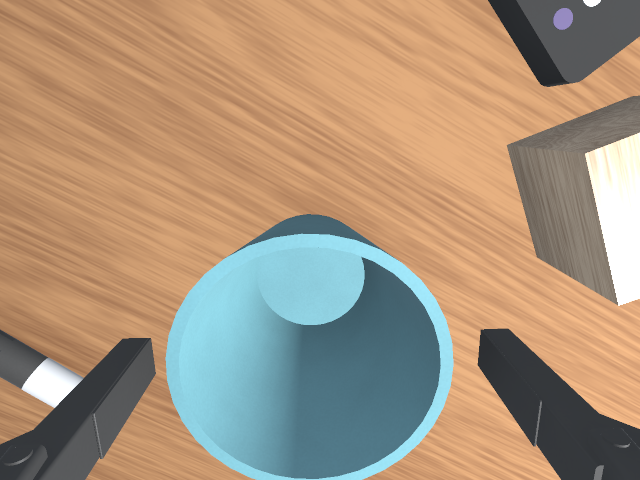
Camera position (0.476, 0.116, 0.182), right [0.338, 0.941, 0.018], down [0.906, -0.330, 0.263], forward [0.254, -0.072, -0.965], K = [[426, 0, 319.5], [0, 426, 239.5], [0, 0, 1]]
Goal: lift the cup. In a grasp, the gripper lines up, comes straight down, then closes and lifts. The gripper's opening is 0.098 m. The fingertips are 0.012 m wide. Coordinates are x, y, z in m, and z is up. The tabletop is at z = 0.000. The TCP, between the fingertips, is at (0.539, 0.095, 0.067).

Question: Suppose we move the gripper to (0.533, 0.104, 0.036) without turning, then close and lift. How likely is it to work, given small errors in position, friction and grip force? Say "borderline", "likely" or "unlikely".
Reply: likely

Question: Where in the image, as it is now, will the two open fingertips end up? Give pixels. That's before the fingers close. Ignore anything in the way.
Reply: (198, 289) and (464, 283)

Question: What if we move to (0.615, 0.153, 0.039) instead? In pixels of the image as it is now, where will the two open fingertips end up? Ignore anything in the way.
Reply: (395, 432) and (638, 425)
